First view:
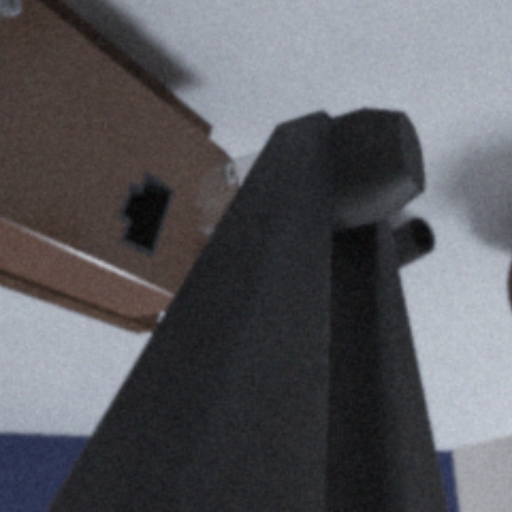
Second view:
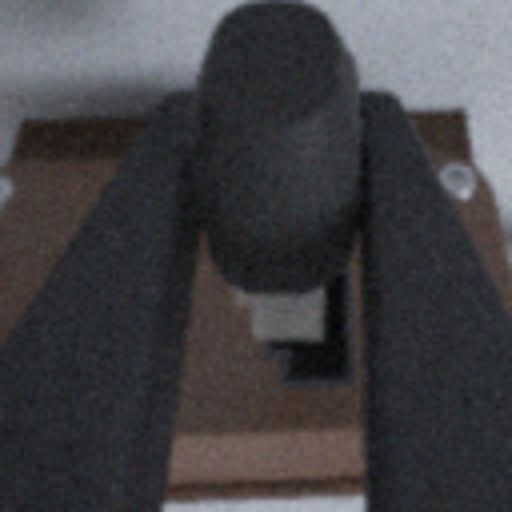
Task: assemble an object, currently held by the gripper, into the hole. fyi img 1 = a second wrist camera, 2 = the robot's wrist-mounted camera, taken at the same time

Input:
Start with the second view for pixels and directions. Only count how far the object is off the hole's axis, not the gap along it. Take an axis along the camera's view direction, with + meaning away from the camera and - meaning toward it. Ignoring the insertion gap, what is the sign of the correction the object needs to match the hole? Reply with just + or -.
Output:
+
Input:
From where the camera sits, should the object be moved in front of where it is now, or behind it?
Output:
behind
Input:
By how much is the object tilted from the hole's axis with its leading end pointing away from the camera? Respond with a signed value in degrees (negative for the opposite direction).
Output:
0
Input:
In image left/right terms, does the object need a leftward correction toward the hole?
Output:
No
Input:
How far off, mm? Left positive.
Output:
2.7 mm
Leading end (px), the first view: [218, 203]
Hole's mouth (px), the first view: [149, 213]
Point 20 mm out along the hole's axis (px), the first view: [232, 190]
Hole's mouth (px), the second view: [318, 324]
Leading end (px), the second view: [290, 280]
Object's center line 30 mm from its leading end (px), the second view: [276, 110]
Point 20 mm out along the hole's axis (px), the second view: [315, 244]
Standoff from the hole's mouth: 19.7 mm
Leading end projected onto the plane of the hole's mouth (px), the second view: [296, 357]
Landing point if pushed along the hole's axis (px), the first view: [133, 226]
